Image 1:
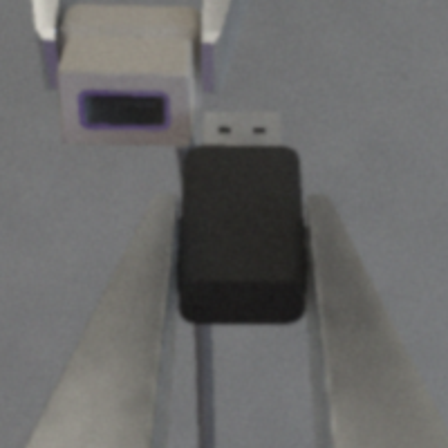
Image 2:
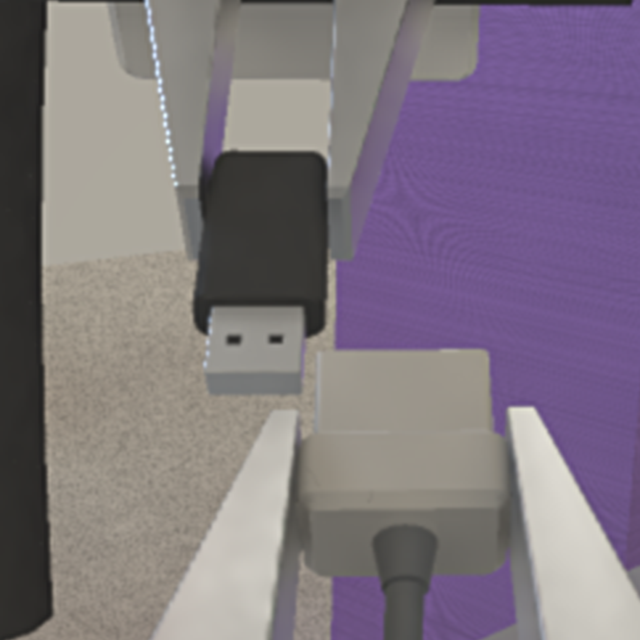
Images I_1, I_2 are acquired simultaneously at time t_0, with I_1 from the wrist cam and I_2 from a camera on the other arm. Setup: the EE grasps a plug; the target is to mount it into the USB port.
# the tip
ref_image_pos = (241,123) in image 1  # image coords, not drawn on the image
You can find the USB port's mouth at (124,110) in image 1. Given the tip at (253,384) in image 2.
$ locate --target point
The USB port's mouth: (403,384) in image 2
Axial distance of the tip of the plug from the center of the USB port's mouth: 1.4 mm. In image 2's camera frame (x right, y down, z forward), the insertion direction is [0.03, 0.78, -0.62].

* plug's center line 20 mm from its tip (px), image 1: (242,196)
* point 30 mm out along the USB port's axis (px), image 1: (105,213)
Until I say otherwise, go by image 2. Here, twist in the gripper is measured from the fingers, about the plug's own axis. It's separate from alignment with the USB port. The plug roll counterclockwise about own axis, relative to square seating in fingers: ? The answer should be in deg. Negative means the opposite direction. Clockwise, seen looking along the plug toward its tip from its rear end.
0.0
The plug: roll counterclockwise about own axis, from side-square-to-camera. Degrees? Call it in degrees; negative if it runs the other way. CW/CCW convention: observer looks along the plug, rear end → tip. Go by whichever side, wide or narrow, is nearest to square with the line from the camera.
-8.1
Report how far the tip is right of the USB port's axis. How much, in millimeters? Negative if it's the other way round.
-18.5
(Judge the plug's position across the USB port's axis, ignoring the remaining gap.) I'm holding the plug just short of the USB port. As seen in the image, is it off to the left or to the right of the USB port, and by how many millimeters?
To the left, 18.5 mm
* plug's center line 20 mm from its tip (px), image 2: (262,278)
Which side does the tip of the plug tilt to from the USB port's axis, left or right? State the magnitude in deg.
0.0°
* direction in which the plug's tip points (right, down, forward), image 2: [0.04, 0.75, -0.66]
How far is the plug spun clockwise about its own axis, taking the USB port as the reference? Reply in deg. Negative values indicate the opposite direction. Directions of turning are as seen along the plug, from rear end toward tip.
-0.6
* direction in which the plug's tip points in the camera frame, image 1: [-0.03, -0.62, 0.79]
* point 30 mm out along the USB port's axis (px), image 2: (400,221)
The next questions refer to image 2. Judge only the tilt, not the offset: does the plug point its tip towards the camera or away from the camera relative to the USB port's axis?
towards
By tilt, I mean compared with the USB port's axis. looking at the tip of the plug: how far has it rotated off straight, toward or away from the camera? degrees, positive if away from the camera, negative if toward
-3.1°
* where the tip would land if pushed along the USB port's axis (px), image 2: (253,392)
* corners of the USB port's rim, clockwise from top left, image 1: (83,94), (164,96), (165,125), (85,124)
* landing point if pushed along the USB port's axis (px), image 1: (241,119)
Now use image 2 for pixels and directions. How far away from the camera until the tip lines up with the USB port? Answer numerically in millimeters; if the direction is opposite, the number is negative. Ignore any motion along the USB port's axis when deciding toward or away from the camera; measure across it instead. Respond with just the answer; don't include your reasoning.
-2.6
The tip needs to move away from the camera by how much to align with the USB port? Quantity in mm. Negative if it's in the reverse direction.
-2.6
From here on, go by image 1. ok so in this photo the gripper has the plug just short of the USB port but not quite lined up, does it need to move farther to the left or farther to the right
farther to the left
